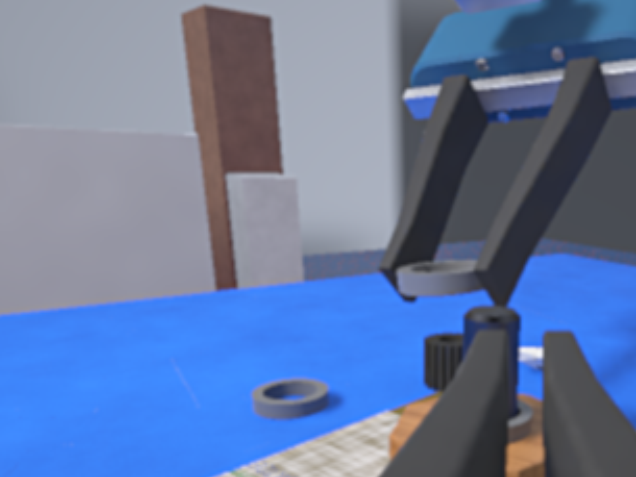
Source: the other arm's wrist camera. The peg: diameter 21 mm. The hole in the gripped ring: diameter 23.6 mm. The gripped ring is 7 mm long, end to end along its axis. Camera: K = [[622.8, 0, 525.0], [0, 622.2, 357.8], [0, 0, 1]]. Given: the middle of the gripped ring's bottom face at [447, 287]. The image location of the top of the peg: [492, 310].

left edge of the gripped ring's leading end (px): [399, 290]
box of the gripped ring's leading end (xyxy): [399, 279, 493, 296]
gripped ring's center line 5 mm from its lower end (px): [445, 273]
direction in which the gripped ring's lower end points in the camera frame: [0.05, 0.96, 0.28]
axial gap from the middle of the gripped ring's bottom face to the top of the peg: 8.9 mm
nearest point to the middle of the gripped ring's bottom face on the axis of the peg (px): [493, 285]
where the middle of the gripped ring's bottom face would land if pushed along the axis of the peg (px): [447, 312]
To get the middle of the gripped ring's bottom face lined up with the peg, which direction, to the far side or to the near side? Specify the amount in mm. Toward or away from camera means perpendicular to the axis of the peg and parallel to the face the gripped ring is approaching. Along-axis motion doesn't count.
Hard to tell from this view: probably between 4.0 mm to the near side and 9.0 mm to the far side. A closer look or another angle would help.
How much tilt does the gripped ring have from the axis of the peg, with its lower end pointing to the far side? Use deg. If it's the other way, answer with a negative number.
-2
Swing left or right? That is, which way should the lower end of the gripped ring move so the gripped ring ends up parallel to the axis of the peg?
left
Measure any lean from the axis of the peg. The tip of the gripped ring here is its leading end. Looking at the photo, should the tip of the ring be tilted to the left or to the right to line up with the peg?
To the left.
